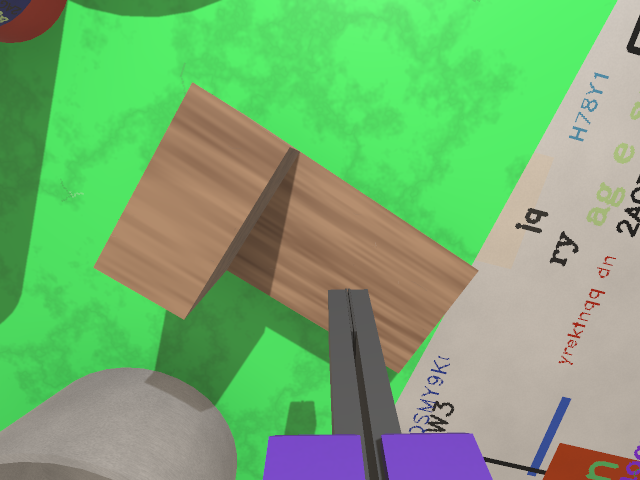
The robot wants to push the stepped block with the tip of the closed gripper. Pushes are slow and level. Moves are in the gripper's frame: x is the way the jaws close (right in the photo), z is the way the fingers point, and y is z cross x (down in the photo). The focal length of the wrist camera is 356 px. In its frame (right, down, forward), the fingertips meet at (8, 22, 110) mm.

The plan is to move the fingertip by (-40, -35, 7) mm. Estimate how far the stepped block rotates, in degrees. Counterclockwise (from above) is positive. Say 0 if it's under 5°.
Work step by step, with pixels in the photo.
The push goes from (347, 312) to (209, 199).
In the photo, it goes mostly left.
The center of mass is at (286, 231). Projected to the push's height, it's at (274, 255).
The push's line passes through the center of mass.
Pushing left, through the center of mass, slides it with almost no turn.
Answer: 0

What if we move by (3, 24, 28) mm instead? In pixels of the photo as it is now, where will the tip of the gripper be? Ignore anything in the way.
(349, 320)

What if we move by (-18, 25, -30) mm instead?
(283, 461)

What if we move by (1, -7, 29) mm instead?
(345, 251)

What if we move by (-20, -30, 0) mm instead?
(278, 224)

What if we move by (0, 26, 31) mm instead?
(340, 319)

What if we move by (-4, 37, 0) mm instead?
(333, 399)
